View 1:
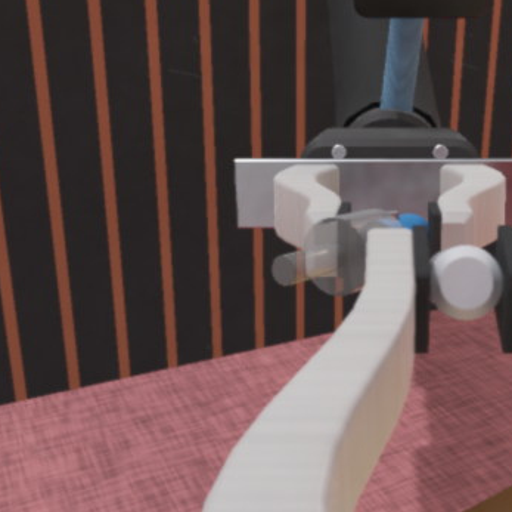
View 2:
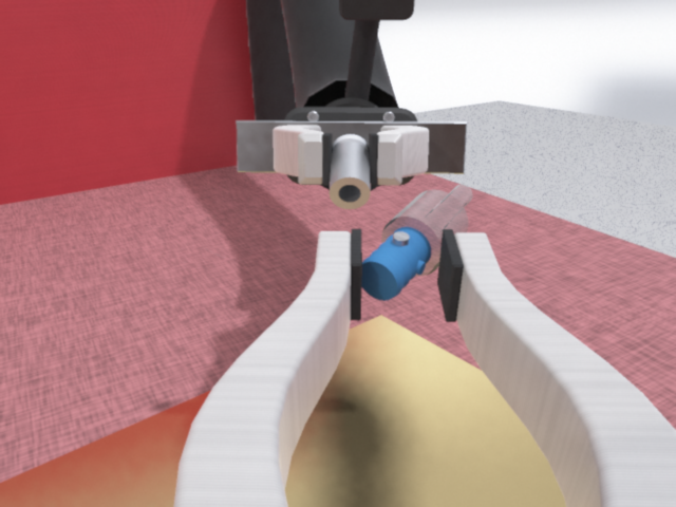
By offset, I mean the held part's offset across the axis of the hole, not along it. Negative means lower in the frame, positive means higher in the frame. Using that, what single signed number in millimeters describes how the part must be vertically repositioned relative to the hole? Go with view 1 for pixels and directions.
-2 mm
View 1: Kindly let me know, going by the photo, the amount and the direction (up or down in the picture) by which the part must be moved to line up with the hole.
Down, 2 mm
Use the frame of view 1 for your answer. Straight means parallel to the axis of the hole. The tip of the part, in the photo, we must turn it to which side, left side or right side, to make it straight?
right
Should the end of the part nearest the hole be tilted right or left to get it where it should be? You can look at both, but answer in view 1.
right
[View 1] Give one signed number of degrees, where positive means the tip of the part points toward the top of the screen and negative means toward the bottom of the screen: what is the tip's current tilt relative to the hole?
-9.5
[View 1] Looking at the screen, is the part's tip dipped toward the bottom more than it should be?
Yes
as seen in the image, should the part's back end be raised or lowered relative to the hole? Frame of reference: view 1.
it should be lowered.
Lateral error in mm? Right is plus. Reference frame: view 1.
-33 mm
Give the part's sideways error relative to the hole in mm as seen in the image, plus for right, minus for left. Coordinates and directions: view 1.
-33 mm
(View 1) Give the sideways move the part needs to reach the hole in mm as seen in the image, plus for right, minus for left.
+33 mm
